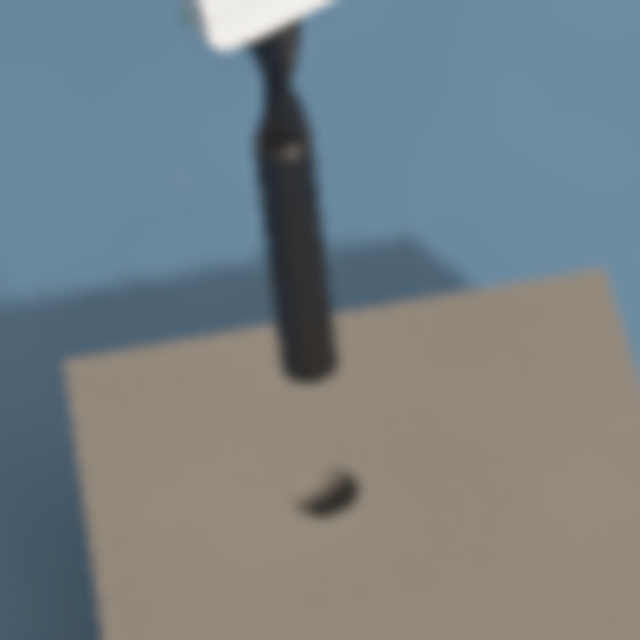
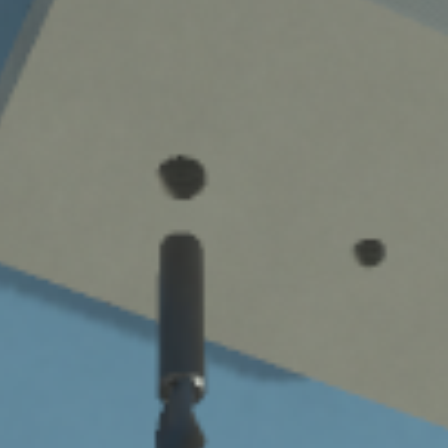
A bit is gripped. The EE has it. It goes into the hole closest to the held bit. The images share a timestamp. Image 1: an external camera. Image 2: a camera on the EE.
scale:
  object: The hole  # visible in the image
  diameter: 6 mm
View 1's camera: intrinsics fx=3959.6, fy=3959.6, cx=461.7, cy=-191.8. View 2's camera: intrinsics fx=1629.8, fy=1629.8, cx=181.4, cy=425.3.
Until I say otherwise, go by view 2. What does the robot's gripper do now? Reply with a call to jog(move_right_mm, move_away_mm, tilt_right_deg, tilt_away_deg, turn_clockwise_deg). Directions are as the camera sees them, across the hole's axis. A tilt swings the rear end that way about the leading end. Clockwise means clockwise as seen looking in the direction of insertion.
jog(0.0, 0.0, 0, 0, 0)
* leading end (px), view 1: (310, 368)
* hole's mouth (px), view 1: (325, 492)
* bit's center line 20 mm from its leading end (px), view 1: (288, 184)
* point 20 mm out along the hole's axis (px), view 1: (303, 317)
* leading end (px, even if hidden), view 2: (181, 248)
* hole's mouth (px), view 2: (181, 178)
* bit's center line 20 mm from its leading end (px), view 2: (181, 361)
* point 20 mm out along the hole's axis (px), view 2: (181, 278)
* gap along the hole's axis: 14.3 mm
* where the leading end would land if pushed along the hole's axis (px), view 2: (181, 177)
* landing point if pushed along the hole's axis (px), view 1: (325, 491)

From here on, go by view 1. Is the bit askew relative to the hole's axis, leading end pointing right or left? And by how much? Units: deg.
0°
